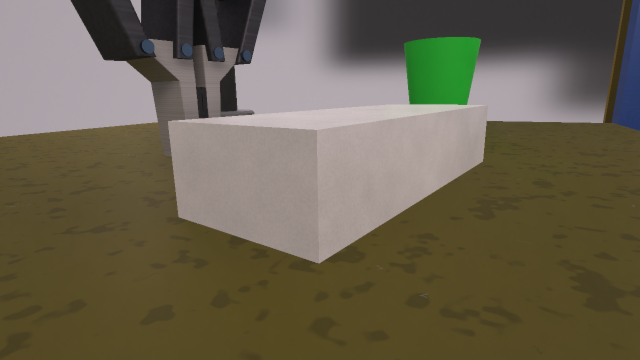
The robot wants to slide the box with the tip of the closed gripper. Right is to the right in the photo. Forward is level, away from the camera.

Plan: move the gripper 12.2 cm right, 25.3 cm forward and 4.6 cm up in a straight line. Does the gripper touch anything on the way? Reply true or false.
false
